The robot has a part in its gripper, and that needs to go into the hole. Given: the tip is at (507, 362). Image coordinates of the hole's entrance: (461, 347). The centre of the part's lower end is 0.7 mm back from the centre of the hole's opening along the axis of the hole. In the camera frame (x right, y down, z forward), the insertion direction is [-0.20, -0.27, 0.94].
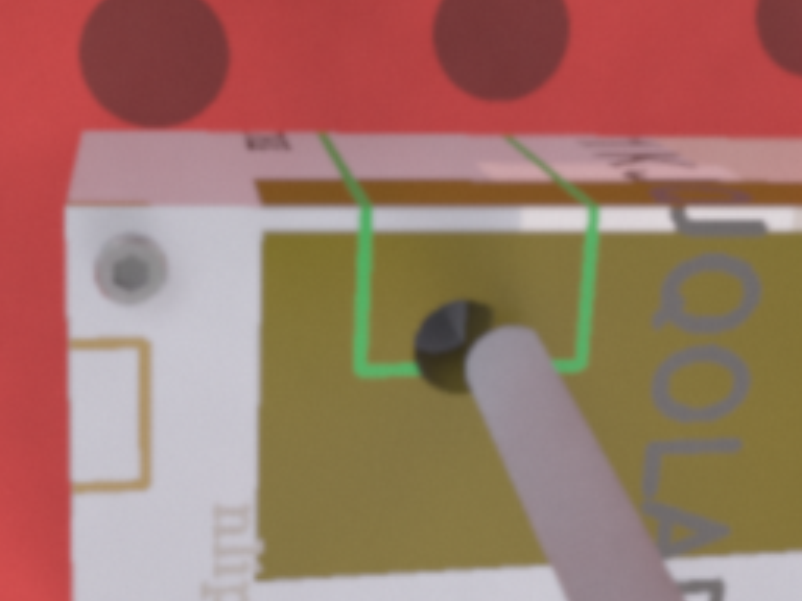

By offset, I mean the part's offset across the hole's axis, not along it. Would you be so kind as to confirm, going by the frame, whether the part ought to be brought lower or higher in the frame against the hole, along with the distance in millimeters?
Higher, 1.6 mm

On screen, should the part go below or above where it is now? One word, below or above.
above

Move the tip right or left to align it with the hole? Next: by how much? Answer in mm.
left, 4.3 mm

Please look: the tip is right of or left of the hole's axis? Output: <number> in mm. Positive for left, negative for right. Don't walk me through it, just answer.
-4.3

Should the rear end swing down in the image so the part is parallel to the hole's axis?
no
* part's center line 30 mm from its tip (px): (606, 559)
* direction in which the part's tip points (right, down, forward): [-0.21, -0.41, 0.89]
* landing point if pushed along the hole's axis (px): (505, 360)
